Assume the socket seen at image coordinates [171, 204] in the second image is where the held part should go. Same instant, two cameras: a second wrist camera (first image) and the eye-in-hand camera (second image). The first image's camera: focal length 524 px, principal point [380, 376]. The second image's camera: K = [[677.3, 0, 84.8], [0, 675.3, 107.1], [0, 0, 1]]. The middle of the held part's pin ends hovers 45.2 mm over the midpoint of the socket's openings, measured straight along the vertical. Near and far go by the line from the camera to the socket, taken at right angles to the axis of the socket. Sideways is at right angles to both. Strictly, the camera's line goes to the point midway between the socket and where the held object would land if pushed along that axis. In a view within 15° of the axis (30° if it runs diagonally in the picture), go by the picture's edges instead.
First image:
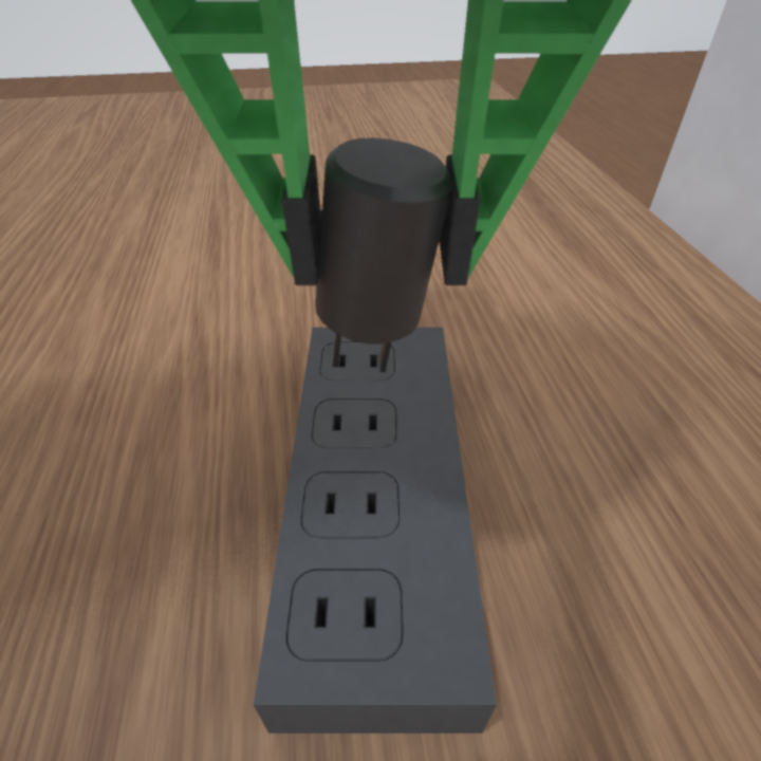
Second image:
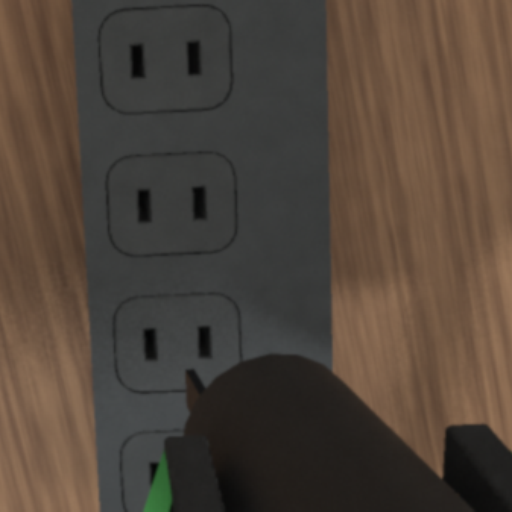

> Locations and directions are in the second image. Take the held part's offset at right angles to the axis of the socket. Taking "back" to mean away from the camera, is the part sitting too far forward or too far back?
too far back

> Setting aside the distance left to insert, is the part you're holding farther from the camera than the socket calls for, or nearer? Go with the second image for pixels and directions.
Farther

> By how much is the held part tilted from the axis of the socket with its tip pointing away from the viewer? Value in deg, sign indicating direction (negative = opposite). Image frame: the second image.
-3

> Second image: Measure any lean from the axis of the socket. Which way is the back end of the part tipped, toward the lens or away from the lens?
Away from the lens

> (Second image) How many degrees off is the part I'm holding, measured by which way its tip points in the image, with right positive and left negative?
-8°

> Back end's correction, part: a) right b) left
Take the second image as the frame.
b

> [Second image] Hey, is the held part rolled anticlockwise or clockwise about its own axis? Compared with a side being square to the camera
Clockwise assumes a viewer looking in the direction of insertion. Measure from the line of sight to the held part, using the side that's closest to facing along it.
Clockwise
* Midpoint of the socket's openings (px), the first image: [354, 422]
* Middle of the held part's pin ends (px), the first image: [359, 362]
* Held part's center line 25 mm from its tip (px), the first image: [371, 285]
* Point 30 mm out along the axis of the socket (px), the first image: [351, 358]
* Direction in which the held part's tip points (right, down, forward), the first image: [-0.14, 0.72, 0.68]
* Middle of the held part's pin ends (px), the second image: [226, 382]
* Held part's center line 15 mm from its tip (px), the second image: [261, 433]
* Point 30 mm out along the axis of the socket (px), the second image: [189, 243]
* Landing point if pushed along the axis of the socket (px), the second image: [189, 284]
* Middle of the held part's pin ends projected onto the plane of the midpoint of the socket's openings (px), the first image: [362, 466]
